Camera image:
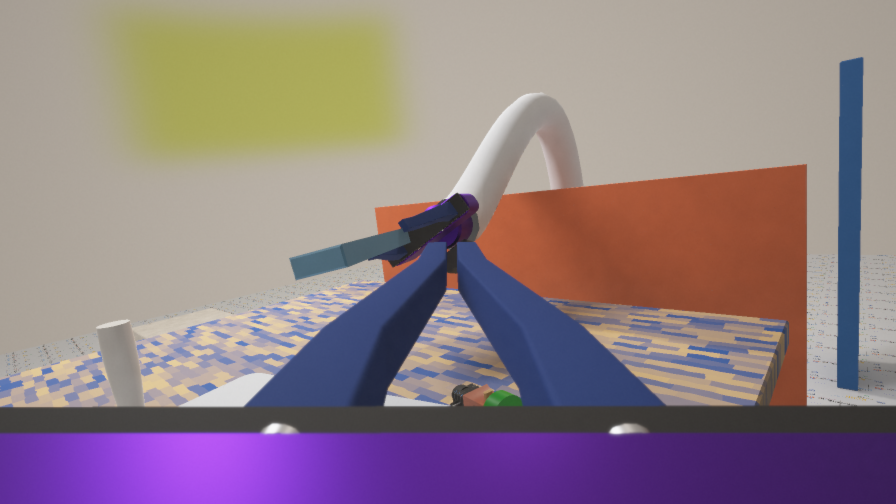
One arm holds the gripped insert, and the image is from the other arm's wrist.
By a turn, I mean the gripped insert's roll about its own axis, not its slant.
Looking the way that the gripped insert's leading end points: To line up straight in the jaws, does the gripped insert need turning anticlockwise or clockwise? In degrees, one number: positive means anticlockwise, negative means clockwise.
-22
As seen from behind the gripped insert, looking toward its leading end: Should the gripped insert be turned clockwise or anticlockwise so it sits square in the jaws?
clockwise
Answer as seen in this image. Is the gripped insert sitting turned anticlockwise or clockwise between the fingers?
clockwise
